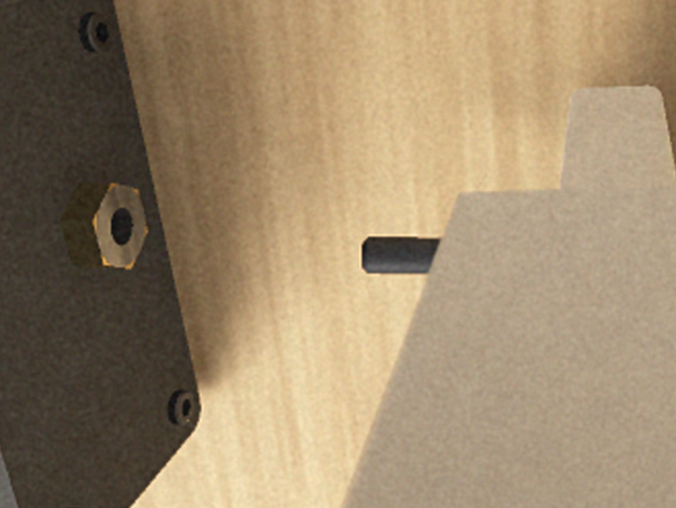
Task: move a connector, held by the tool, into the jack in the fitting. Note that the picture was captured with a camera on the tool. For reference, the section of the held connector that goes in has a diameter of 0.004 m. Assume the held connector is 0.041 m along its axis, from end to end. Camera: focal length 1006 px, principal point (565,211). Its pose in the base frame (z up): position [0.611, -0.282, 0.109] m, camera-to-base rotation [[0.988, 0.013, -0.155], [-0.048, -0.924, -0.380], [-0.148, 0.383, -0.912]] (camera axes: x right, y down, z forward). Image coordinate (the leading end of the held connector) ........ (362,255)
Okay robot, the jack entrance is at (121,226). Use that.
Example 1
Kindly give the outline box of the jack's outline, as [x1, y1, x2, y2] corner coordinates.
[110, 207, 132, 245]

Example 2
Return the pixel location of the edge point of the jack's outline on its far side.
(132,226)

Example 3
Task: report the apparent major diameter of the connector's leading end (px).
26 px

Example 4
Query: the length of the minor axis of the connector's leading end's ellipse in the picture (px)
3 px

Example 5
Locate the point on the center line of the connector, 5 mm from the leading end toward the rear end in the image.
(410,255)

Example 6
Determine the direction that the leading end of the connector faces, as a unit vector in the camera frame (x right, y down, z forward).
[-1.00, -0.02, -0.10]

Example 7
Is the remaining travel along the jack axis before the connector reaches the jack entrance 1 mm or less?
no

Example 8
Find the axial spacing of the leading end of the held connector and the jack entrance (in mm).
28.0 mm

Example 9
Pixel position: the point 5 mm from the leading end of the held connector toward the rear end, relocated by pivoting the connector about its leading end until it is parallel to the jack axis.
(407,256)

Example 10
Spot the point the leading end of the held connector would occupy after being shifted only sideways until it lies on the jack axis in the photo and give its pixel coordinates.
(363,230)

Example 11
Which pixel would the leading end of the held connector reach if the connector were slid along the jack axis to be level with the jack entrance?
(120,250)

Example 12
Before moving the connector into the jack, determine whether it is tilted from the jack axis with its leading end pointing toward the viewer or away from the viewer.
toward

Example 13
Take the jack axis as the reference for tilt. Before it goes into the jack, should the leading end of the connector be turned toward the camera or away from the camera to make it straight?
away

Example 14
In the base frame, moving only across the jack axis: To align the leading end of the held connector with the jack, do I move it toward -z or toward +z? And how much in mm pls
-z, 1.1 mm

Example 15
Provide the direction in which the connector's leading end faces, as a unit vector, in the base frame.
[-0.97, 0.10, 0.23]
